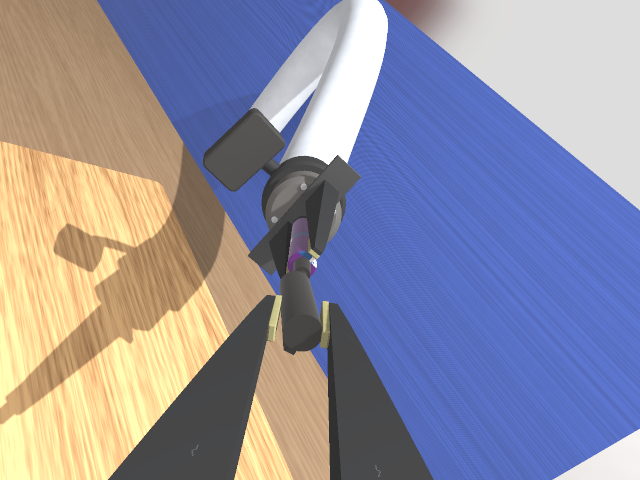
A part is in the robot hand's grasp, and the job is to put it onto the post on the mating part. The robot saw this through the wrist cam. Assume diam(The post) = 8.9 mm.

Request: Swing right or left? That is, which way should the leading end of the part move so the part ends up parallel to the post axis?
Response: Right
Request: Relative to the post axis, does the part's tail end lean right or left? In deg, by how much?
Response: Right, 5°
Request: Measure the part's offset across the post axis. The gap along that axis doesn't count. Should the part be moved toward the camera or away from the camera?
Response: away from the camera
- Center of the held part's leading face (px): (294, 285)
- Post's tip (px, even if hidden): (301, 281)
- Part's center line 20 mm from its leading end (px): (298, 304)
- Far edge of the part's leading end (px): (294, 300)
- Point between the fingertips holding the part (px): (301, 305)
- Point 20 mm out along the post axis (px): (301, 298)
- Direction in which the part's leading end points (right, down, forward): [-0.11, -0.25, 0.96]
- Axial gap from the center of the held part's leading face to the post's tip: 19.7 mm
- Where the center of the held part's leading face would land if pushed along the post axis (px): (295, 269)
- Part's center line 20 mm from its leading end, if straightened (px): (293, 304)
